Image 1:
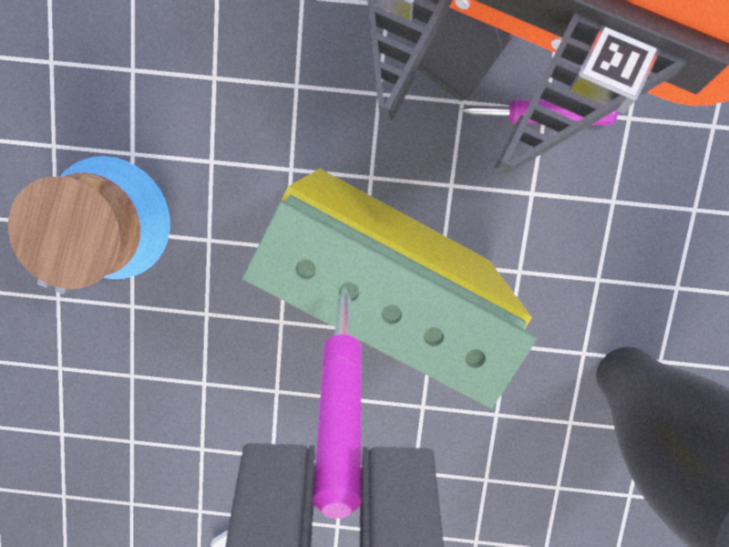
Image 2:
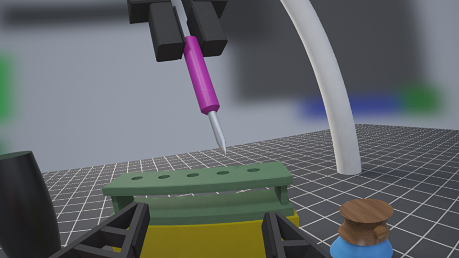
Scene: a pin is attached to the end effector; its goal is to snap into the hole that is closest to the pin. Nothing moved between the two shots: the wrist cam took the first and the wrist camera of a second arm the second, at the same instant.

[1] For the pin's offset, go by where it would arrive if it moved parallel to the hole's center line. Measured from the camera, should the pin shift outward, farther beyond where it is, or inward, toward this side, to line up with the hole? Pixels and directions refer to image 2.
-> Outward
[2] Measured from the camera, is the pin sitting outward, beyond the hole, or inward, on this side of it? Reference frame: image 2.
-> Inward
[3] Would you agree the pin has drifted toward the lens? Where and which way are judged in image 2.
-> Yes
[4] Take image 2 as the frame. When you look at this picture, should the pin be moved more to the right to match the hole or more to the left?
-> left
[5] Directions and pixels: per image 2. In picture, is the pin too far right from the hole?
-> Yes
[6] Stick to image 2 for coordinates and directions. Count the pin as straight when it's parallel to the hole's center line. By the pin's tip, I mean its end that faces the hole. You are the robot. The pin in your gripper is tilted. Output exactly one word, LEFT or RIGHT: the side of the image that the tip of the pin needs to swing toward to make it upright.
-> LEFT
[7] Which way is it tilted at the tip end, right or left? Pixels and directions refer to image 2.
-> right
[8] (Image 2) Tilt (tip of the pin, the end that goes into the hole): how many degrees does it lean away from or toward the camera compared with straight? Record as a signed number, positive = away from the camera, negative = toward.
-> -22°
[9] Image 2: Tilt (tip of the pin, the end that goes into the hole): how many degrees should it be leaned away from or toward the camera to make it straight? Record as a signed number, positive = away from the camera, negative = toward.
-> 22°
